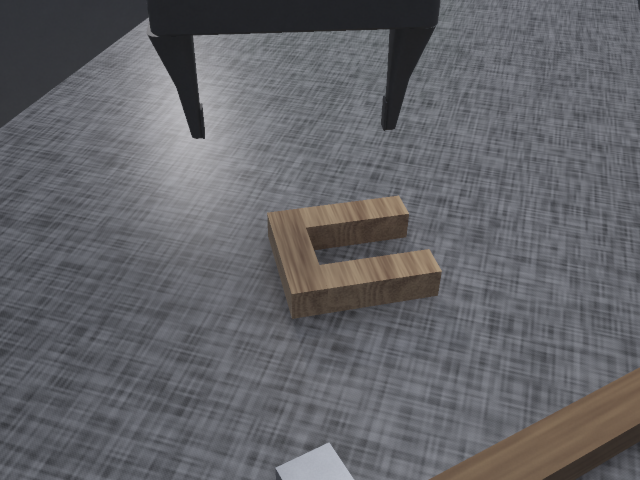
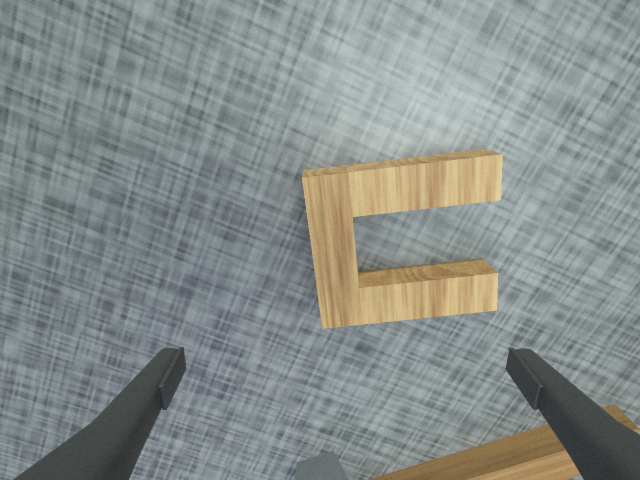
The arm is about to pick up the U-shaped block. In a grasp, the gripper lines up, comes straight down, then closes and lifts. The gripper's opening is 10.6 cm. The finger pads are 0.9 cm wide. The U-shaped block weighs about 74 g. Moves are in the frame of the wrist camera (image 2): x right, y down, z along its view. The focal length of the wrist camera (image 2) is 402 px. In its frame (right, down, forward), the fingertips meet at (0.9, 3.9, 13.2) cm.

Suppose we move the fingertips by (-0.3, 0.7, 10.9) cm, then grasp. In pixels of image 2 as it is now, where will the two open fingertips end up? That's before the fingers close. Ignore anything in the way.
(242, 316) and (418, 316)

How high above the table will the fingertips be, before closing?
1.1 cm

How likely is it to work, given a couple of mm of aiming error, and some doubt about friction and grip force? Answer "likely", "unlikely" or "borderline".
unlikely

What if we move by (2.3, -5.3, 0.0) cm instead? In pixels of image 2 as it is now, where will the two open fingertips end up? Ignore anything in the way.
(255, 195) and (577, 197)

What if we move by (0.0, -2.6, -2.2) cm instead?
(158, 284) and (543, 285)

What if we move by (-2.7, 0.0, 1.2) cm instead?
(120, 347) and (415, 348)

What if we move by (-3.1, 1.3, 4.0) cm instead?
(144, 360) and (391, 360)

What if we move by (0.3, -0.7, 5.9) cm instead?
(232, 306) and (454, 307)

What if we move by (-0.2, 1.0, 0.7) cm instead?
(187, 380) and (492, 380)

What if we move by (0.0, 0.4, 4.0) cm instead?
(216, 340) and (463, 340)
